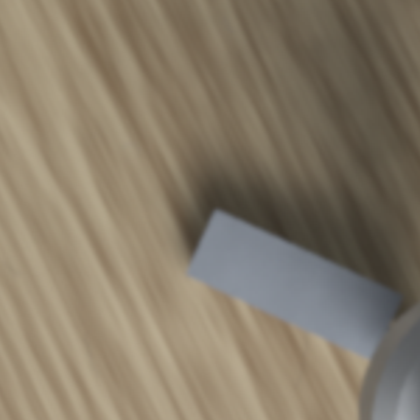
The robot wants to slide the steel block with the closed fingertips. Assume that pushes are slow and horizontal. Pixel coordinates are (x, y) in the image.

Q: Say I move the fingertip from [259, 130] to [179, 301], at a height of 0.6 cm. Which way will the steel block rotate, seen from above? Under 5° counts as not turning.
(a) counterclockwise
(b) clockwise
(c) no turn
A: a
